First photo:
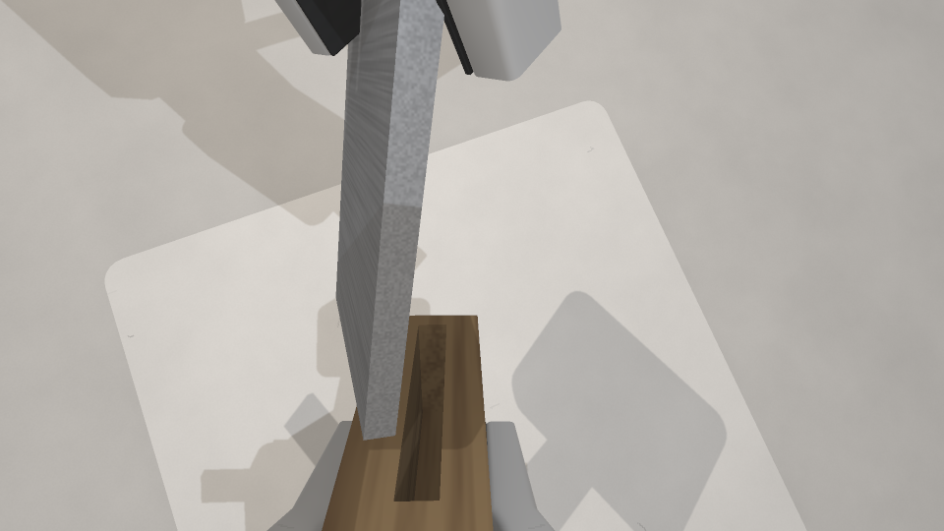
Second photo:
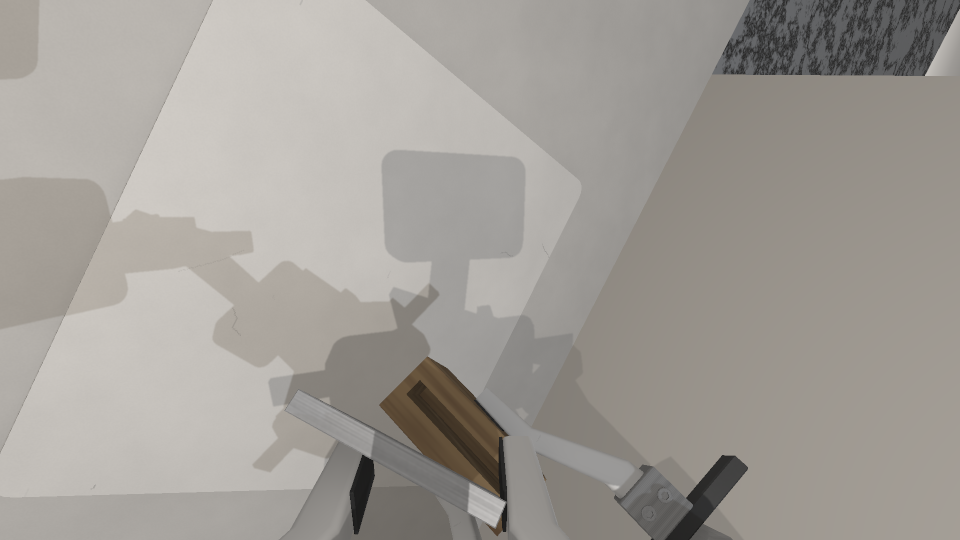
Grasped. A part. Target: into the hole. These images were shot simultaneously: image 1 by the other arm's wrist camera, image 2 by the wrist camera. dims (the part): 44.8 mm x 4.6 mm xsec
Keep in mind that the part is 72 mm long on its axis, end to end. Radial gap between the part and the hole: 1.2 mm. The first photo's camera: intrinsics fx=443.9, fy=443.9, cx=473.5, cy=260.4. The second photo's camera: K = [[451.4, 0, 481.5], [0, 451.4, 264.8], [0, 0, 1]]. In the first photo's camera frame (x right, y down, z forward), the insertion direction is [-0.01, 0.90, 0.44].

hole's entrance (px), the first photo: (426, 391)
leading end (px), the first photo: (359, 352)
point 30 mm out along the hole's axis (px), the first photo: (420, 255)
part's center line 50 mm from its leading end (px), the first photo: (380, 65)
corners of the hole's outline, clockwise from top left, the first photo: (418, 324), (446, 324), (439, 500), (393, 501)
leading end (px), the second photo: (429, 466)
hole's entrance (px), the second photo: (458, 435)
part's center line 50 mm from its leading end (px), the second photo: (407, 459)
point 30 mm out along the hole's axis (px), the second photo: (449, 443)
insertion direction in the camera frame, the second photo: [0.04, 0.28, 0.96]
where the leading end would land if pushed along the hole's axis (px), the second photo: (433, 462)
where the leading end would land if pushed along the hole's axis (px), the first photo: (364, 393)
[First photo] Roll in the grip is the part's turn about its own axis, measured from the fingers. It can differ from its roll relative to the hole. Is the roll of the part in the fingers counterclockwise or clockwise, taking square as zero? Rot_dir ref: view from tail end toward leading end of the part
clockwise
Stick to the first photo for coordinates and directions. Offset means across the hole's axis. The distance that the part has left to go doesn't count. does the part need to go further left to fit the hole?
no
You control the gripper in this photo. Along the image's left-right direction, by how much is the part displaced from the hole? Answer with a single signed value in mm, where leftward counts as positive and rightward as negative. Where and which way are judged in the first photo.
+12.1 mm
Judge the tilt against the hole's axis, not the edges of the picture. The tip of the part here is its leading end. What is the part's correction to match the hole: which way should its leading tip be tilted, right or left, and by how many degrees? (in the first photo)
Right, 8.9 degrees
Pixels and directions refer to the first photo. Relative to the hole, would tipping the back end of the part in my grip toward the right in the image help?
No
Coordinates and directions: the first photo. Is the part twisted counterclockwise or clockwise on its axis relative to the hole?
counterclockwise
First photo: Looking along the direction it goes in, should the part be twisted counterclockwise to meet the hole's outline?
No.
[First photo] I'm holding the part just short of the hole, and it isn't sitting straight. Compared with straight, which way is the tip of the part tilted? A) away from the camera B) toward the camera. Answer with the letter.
B
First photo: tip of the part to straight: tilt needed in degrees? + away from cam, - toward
+3.1°
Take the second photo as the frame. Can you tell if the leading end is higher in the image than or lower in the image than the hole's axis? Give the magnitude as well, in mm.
lower, 8.9 mm
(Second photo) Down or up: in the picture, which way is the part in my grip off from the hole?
down
